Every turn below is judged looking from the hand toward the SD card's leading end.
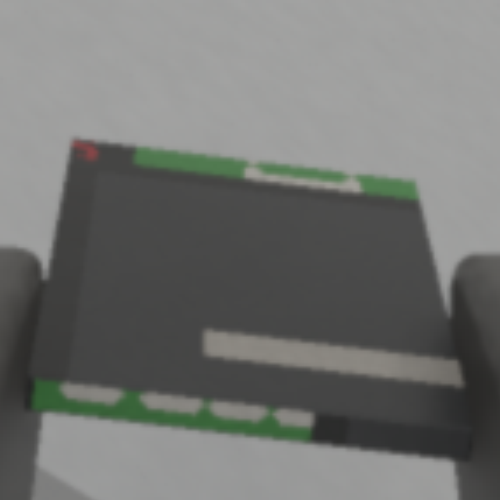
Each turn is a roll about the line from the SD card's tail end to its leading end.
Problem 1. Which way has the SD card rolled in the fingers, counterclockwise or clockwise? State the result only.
Clockwise
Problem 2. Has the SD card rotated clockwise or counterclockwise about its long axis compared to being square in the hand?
Clockwise
